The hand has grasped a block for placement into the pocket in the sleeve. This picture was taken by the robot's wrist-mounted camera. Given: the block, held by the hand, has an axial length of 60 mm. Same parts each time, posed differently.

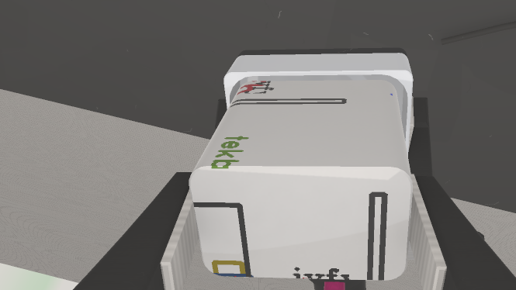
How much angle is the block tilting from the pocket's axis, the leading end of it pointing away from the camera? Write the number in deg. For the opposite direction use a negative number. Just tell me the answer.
0
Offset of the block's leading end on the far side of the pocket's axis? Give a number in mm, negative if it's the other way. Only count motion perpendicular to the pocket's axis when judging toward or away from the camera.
-3.1
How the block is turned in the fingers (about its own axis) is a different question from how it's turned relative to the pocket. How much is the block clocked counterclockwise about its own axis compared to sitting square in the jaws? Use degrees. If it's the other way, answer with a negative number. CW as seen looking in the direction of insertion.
+3
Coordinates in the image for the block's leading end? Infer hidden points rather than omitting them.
(317, 127)
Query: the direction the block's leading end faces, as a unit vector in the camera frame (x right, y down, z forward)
[0.08, -0.51, 0.85]

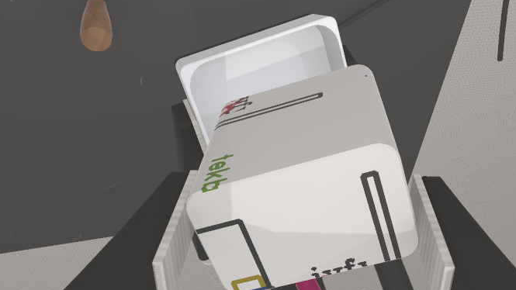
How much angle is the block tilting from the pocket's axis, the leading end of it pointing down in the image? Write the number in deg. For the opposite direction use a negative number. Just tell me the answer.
-9
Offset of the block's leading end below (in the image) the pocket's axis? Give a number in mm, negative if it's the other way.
+5.7
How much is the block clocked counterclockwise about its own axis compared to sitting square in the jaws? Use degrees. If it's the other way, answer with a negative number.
+18
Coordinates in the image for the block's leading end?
(306, 128)
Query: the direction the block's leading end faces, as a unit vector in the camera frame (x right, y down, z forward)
[0.00, -0.51, 0.86]

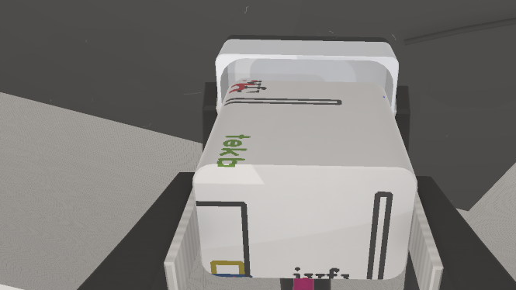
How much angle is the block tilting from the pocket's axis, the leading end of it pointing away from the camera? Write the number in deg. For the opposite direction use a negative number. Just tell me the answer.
0
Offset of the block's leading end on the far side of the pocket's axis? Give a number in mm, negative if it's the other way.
0.0
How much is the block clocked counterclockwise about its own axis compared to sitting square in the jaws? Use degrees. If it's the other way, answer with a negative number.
0
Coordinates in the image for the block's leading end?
(306, 128)
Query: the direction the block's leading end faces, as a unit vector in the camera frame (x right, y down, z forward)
[0.00, -0.51, 0.86]

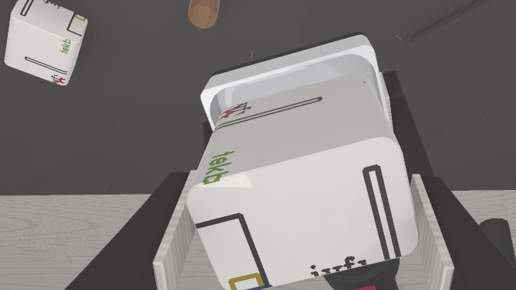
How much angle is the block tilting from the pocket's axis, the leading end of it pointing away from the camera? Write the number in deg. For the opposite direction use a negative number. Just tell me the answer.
0
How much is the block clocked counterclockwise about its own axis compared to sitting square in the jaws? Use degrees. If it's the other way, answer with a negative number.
+16
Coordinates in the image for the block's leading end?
(303, 135)
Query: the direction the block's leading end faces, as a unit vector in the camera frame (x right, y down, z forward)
[-0.02, -0.44, 0.90]
